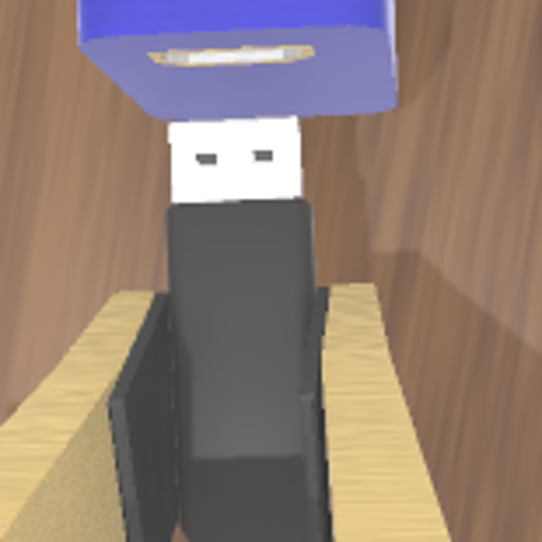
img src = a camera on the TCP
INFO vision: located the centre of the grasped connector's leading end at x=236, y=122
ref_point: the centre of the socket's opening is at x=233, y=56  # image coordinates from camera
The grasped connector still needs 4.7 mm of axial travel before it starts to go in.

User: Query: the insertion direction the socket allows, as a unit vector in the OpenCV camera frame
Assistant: [-0.03, -1.00, -0.03]
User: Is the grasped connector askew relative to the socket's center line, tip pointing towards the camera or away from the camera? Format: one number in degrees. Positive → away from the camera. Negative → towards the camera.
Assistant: 0
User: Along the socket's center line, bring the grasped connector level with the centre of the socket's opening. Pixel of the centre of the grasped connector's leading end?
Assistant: x=234, y=79
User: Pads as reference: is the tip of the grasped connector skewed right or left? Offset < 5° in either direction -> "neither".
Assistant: neither
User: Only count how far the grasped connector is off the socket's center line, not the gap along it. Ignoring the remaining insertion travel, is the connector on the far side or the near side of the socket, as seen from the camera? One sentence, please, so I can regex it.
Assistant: It is on the far side.
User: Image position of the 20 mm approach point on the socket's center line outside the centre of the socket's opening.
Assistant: x=240, y=252
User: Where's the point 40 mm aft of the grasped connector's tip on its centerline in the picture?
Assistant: x=251, y=484
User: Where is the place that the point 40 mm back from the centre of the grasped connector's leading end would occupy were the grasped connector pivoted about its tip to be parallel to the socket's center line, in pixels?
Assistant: x=249, y=484
